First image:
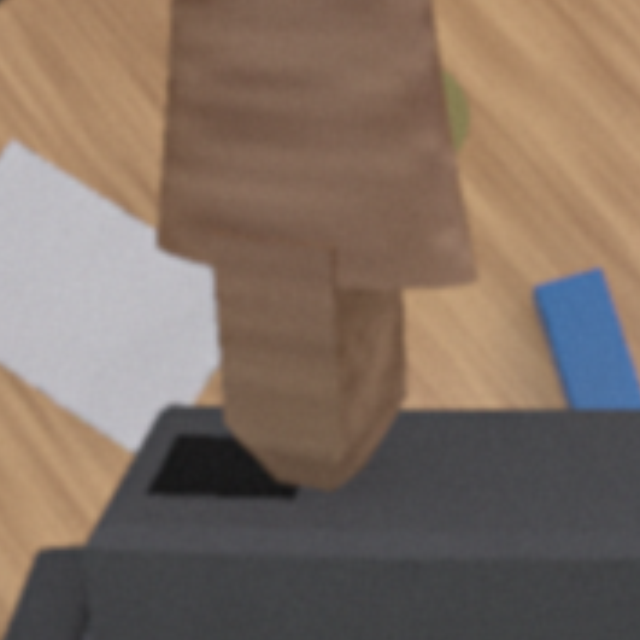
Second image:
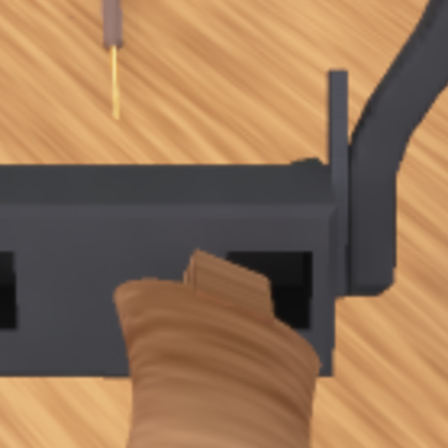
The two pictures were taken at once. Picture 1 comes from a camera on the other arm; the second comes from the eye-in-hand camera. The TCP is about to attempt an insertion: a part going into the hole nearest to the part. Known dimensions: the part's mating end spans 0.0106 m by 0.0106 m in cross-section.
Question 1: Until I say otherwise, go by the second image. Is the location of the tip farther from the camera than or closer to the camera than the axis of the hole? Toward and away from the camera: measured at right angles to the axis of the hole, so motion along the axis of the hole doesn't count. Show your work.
The second image: tip at (215, 282), hole at (269, 291)
The first image: tip at (321, 473), hole at (232, 465)
Let g be the gap along the axis, d the offset away from the second image's camera, and s the offset to the right in the second image
s ≈ -7.4 mm
In the second image it looks -2.2 mm out along the axis: 0.36 g + 0.93 d + 0.05 s = -2.2
In the first image it looks -1.1 mm out along the axis: 0.91 g + 0.42 d + 0.06 s = -1.1
Solving: g = 0.2 mm, d = -2.1 mm
=> closer

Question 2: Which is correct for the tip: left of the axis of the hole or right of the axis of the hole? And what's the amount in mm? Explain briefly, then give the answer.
Tip at (215, 282), hole at (269, 291)
Gap along the axis ≈ 0.2 mm
Pushed straight in, it lands at (215, 281)
Its miss has a component of 52.7 px left
Scale that way ≈ 7.09 px/mm
Offset = 52.7 / 7.09 = 7.4 mm
=> 7.4 mm left

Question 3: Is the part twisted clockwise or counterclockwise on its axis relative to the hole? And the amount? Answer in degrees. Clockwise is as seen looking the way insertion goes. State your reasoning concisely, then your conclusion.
Across its tip, its midline runs from (199, 275) to (232, 288)
Matched to the hole, that would run from (197, 282) to (233, 282)
So it's rolled about 23° clockwise
=> 23 degrees clockwise
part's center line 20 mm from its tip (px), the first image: (307, 235)
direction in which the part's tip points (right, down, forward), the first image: [0.01, 0.97, 0.24]
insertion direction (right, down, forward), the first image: [0.00, 0.97, 0.24]
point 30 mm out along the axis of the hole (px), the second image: (279, 381)
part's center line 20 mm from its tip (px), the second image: (218, 338)
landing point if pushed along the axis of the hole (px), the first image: (321, 475)

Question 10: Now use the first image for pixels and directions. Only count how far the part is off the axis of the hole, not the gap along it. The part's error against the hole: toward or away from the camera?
Toward

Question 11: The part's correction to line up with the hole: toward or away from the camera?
Away

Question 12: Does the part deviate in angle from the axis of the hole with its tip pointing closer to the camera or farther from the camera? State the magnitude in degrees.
0 degrees

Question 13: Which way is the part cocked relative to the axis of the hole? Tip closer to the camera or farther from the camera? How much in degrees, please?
0 degrees
